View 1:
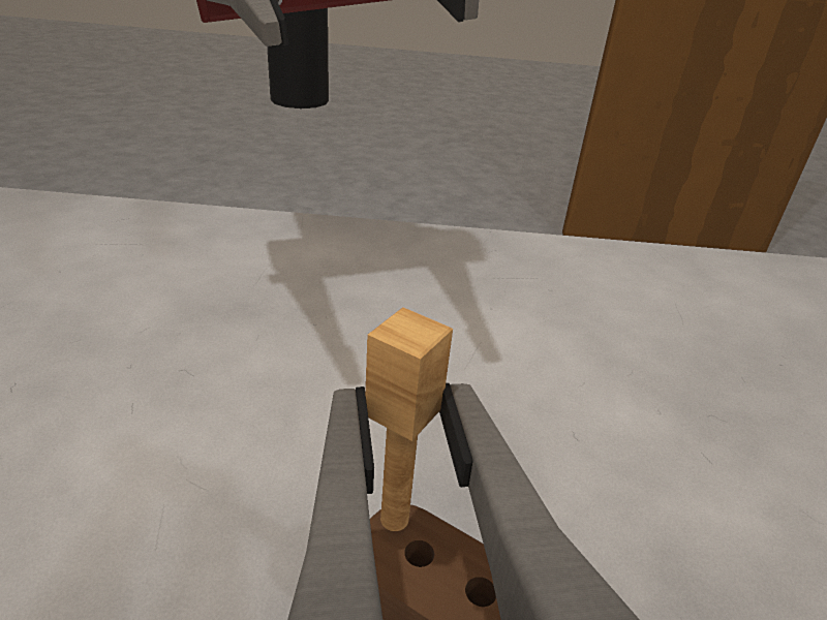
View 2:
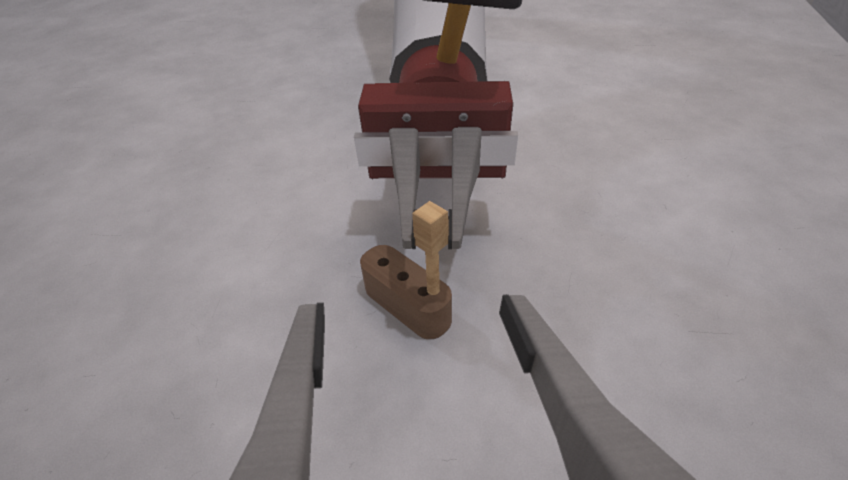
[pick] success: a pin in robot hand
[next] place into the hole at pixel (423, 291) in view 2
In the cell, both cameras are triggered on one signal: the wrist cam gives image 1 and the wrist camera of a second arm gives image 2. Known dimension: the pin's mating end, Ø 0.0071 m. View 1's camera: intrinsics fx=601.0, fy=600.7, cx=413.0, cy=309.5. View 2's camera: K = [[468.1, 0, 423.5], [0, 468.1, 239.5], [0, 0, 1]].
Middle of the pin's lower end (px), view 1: (394, 519)
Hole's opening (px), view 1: (419, 553)
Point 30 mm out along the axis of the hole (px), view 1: (429, 472)
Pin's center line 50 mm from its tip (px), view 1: (408, 364)
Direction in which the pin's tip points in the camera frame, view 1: [-0.07, 0.83, 0.56]
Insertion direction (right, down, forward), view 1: [-0.07, 0.83, 0.56]
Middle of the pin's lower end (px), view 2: (433, 290)
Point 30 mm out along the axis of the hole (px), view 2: (421, 255)
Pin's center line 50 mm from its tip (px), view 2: (430, 225)
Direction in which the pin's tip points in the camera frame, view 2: [0.04, 0.72, 0.70]
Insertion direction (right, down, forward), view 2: [0.04, 0.72, 0.70]
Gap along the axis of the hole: 7.5 mm
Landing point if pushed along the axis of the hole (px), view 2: (433, 298)
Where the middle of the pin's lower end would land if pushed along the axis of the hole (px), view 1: (393, 537)
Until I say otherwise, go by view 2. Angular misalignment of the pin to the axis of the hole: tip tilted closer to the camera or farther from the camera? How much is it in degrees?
0°
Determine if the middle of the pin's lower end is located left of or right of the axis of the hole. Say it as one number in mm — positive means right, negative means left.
5.7
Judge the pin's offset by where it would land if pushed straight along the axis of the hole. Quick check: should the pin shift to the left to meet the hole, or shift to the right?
It should shift to the left.
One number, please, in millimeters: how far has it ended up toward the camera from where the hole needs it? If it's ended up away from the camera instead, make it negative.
+5.6 mm
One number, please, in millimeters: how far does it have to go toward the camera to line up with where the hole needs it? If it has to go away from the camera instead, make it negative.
-5.6 mm
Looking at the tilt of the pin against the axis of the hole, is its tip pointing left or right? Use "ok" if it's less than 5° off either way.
ok
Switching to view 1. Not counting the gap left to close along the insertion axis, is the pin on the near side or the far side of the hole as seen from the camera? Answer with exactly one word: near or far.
far
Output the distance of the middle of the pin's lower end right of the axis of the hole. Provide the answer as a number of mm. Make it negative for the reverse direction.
-7.1
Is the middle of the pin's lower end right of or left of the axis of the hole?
Left
